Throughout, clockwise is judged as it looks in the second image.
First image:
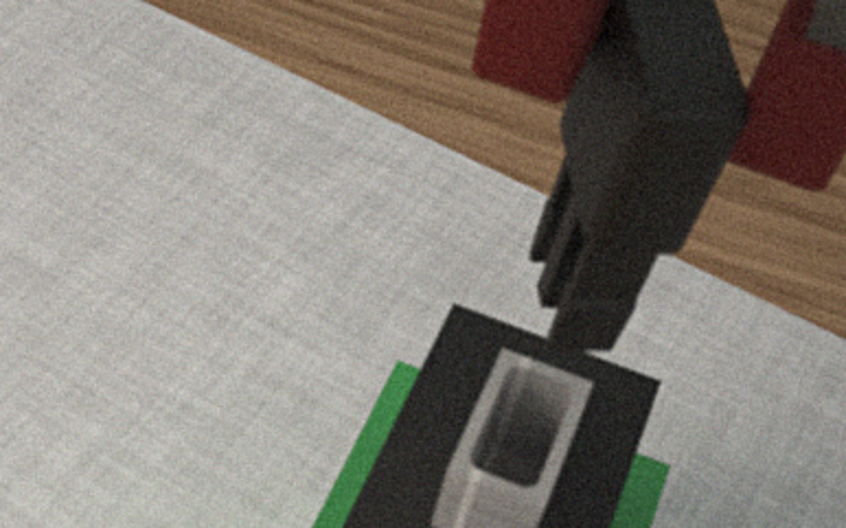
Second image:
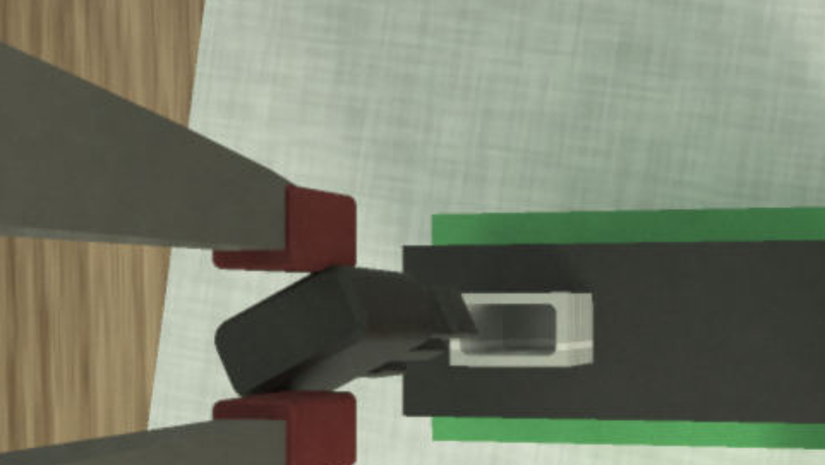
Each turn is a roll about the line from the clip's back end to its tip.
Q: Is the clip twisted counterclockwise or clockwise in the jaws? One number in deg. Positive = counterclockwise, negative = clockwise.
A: 27

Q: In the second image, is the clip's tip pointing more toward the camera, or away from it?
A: away

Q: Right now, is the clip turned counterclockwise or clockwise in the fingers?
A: counterclockwise
